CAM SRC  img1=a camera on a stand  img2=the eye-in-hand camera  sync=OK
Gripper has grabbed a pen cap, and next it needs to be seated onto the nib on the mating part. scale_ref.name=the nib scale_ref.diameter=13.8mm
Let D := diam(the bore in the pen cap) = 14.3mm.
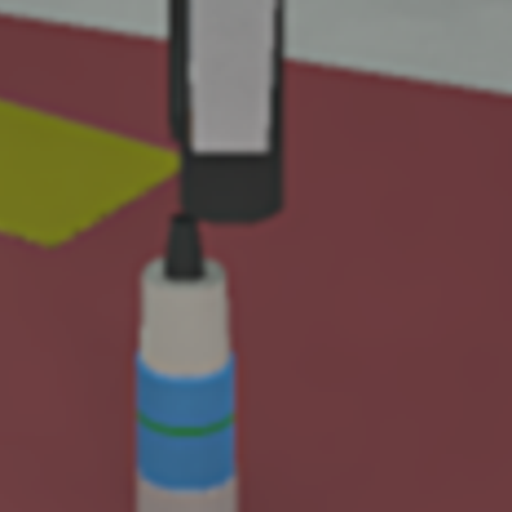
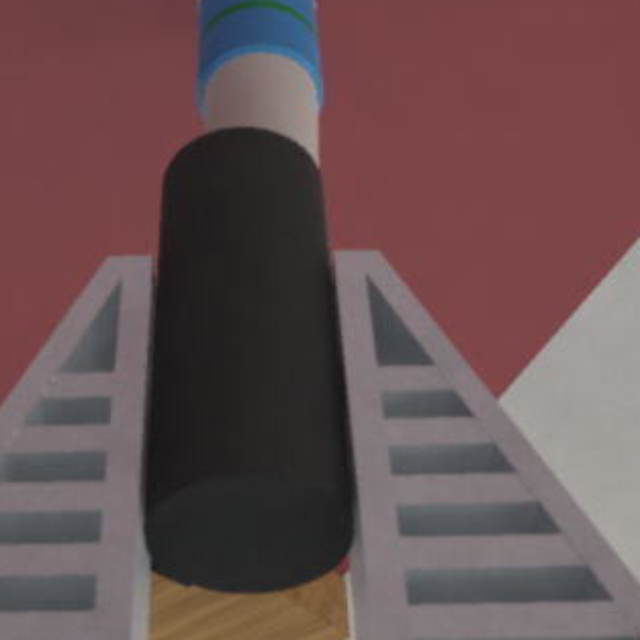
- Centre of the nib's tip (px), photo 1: (183, 218)
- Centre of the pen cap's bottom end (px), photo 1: (231, 203)
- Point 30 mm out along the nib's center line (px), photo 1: (182, 40)
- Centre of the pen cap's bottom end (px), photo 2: (242, 189)
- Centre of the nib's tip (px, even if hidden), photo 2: (265, 234)
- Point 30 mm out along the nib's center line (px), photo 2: (275, 460)
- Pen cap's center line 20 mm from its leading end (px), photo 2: (245, 332)
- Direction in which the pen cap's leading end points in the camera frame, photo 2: [0.00, -0.71, 0.71]
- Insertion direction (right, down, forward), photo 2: [-0.01, -0.71, 0.71]
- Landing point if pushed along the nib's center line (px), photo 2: (242, 181)
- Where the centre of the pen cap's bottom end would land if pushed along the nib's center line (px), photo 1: (231, 210)
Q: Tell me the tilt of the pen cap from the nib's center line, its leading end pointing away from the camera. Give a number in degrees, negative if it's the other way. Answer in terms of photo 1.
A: 0
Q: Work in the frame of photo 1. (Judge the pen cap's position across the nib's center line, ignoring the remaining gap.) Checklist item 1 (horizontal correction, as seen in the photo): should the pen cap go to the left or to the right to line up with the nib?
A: Left
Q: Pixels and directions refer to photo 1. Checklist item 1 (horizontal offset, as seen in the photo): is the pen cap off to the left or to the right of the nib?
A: Right
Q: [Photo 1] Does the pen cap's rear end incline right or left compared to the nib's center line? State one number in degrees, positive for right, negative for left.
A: 0
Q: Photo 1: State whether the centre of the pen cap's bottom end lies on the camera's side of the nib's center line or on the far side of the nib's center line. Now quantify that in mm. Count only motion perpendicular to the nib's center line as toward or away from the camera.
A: 3 mm to the far side
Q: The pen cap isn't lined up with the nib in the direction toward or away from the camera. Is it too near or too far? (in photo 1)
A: Too far
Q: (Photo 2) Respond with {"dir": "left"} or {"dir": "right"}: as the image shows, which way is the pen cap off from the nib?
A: {"dir": "left"}
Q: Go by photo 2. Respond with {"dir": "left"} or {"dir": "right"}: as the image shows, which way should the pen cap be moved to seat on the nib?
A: {"dir": "right"}
